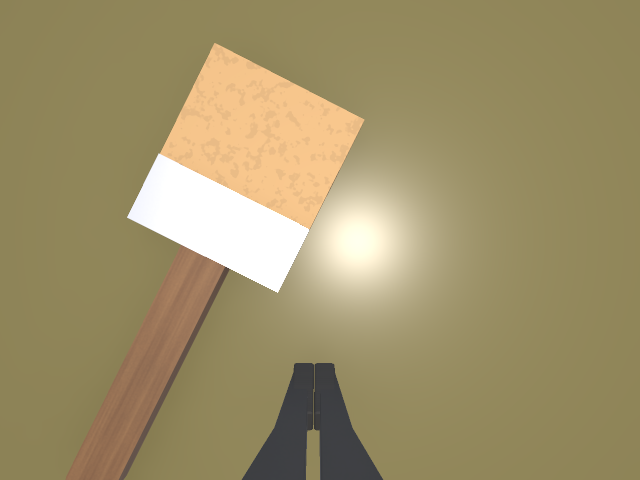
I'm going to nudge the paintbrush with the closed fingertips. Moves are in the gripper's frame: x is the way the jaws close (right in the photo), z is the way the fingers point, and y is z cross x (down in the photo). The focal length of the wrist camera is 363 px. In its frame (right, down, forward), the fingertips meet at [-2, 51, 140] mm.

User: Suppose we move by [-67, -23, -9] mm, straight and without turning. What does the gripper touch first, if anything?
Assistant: Nothing
